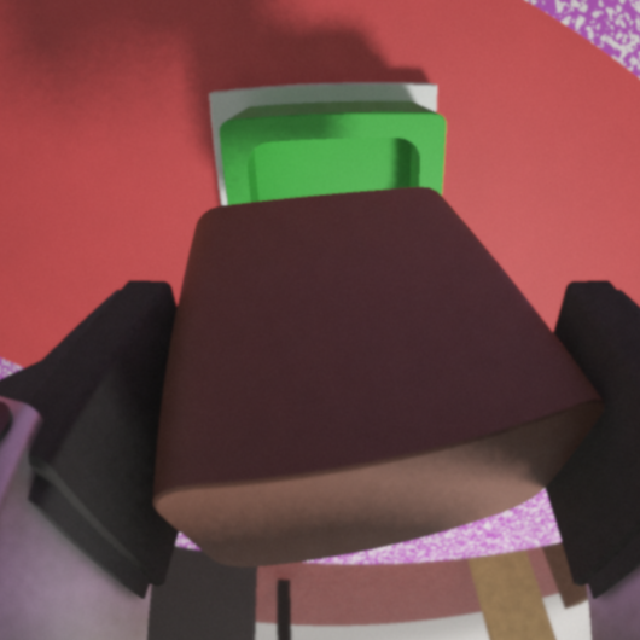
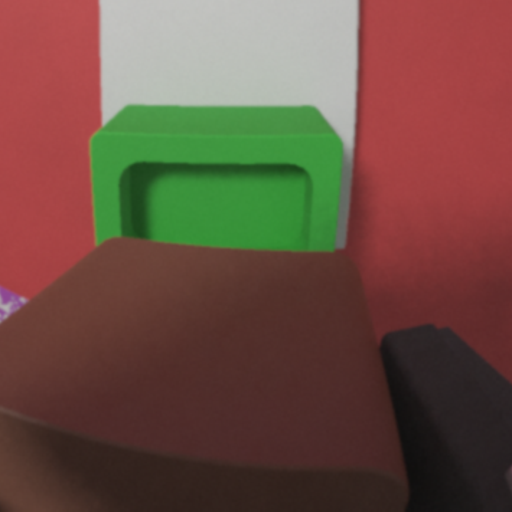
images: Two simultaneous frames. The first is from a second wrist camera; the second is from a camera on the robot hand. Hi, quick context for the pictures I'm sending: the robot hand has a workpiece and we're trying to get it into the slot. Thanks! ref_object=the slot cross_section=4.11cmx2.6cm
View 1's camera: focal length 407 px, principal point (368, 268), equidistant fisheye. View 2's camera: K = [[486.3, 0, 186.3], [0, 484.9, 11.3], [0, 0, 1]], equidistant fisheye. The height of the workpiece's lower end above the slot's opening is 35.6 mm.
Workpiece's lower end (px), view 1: (325, 261)
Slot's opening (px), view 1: (334, 192)
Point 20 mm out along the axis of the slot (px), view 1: (337, 223)
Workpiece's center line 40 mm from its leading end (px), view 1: (394, 504)
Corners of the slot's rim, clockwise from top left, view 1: (245, 144), (421, 137), (416, 238), (256, 245)
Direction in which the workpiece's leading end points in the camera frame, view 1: [-0.23, -0.57, 0.79]
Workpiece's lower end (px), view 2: (220, 318)
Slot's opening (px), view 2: (214, 219)
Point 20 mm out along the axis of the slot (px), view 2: (209, 266)
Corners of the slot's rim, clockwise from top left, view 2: (117, 160), (314, 162), (306, 269), (122, 265)
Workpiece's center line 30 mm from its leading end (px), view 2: (166, 455)
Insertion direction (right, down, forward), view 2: [0.10, -0.02, 1.00]
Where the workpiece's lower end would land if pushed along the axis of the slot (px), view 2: (226, 219)
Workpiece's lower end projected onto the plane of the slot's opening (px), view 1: (324, 192)
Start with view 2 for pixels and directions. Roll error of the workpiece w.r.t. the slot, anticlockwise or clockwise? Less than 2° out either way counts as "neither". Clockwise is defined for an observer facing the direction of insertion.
neither
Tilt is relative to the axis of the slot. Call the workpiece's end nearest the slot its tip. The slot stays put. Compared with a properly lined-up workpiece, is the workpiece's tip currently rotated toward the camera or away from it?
The tip is rotated 7° away from the camera.
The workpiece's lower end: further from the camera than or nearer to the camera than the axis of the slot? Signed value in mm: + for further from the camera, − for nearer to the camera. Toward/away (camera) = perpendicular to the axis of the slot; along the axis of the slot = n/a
-0.2
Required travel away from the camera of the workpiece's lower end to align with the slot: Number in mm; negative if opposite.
0.2
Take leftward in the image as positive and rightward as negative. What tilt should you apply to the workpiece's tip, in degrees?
8°
